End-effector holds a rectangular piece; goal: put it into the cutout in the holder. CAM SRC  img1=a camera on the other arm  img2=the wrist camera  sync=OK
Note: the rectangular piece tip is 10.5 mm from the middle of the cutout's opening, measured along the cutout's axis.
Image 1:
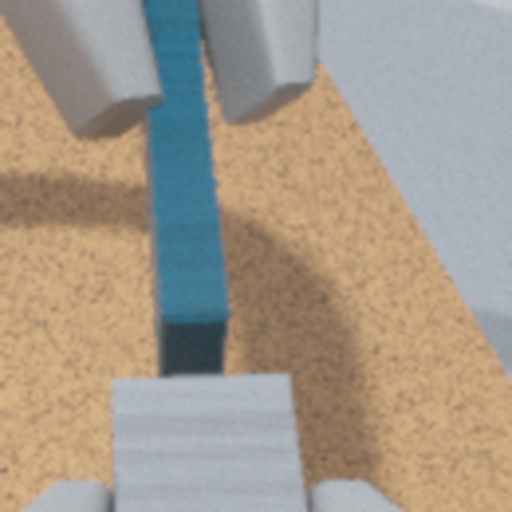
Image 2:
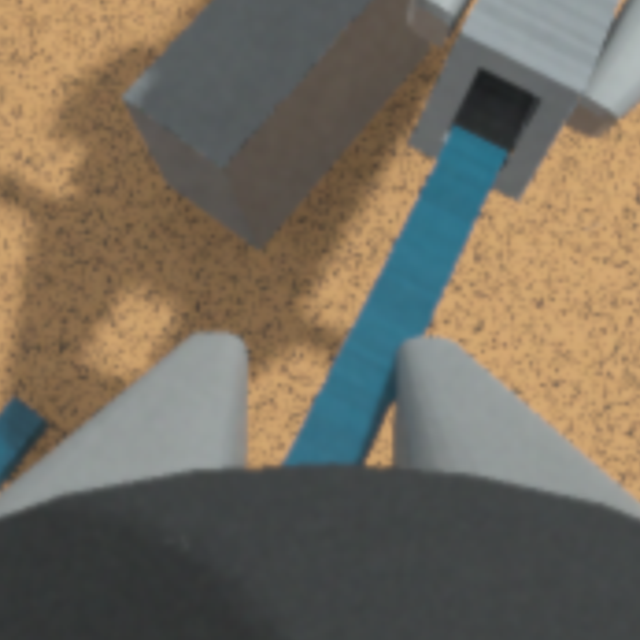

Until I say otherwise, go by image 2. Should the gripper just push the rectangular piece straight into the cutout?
Yes. It's lined up and straight, so push it straight in.
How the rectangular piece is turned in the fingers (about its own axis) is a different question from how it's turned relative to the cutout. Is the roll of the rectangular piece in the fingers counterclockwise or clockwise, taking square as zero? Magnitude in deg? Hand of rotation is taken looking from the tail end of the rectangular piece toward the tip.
clockwise, 15°
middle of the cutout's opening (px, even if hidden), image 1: (195, 441)
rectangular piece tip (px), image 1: (193, 357)
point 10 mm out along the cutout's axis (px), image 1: (188, 365)
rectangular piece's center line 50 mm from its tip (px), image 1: (168, 55)
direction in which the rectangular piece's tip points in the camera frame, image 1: [0.07, 0.72, -0.69]
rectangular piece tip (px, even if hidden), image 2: (464, 168)
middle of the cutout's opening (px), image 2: (491, 120)
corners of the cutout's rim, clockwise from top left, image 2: (479, 66), (543, 98), (501, 172), (441, 141)
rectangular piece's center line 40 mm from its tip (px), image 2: (345, 415)
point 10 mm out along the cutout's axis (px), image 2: (467, 170)
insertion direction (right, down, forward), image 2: [0.37, -0.61, 0.70]
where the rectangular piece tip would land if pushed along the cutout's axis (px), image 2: (489, 115)
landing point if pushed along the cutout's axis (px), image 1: (200, 437)
